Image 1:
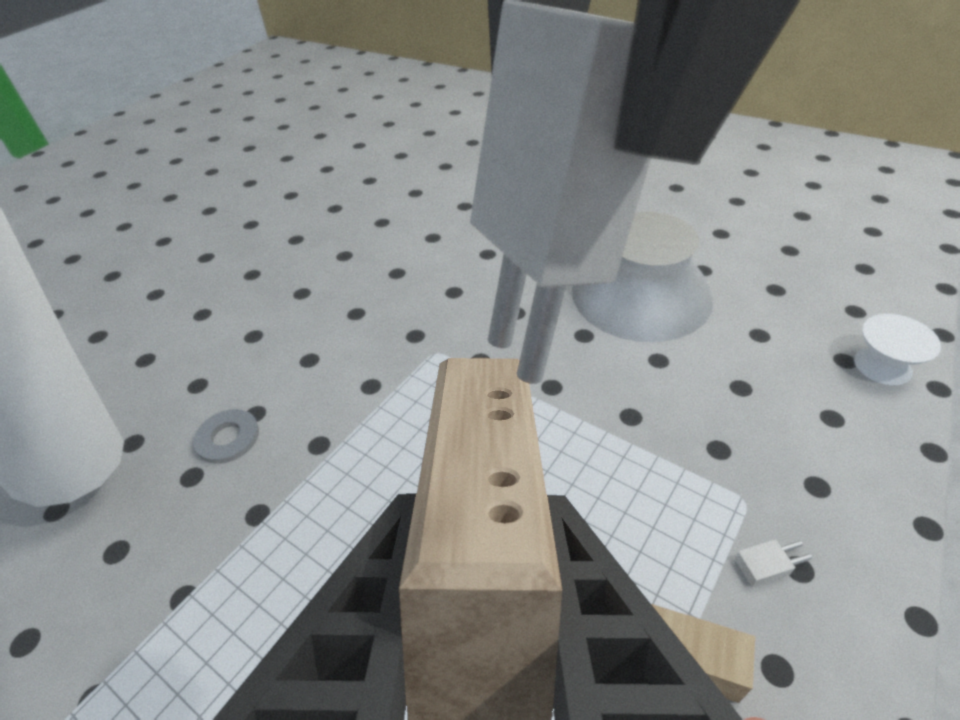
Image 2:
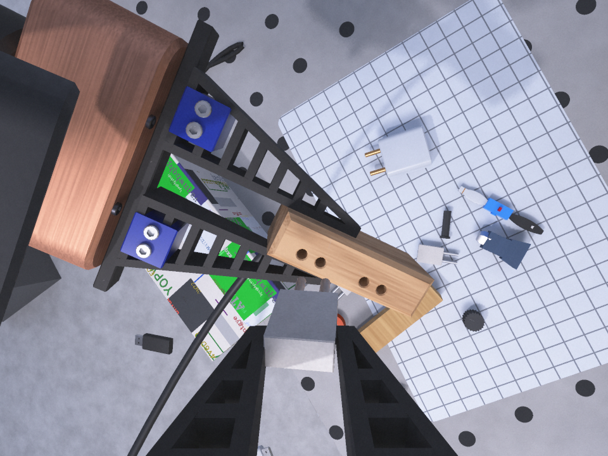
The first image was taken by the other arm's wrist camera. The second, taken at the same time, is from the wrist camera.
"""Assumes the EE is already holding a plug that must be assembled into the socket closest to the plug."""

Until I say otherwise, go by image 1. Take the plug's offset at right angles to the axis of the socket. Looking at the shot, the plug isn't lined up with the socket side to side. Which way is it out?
Right
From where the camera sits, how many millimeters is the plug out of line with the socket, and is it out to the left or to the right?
1 mm, to the right
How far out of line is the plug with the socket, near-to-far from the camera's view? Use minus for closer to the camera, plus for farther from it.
-1 mm
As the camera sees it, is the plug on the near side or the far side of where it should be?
the near side
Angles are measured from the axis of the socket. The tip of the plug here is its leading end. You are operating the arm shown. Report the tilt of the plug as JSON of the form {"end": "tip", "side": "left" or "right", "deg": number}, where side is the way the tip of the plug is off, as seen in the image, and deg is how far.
{"end": "tip", "side": "left", "deg": 9}
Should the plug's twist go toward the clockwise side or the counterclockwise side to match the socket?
clockwise
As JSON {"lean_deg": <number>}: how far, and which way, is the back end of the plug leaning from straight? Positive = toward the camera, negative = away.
{"lean_deg": 8}
